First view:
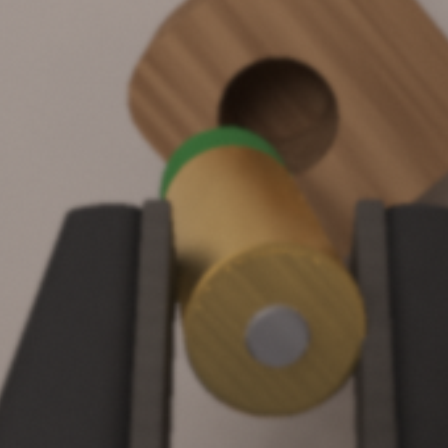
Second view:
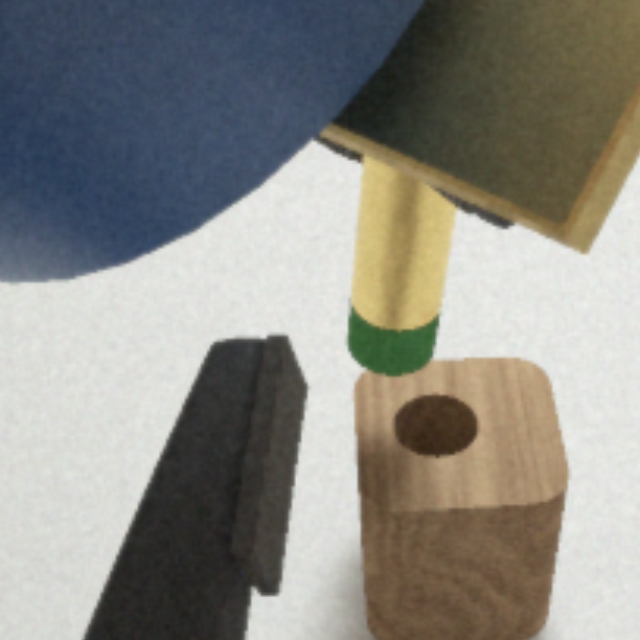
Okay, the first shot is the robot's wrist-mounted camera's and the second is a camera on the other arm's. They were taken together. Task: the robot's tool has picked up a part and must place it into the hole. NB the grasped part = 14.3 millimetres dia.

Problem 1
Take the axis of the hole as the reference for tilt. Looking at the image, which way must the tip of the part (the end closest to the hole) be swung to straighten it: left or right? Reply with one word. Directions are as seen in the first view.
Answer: right
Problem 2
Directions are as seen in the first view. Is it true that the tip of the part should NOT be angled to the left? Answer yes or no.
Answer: yes
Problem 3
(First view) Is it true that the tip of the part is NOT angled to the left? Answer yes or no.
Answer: no
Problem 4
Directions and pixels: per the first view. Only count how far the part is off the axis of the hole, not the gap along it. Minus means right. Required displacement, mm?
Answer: -6.0 mm
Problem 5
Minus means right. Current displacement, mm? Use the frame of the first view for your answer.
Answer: 6.0 mm
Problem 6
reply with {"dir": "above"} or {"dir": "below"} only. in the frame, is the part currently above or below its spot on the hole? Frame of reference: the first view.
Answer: {"dir": "below"}
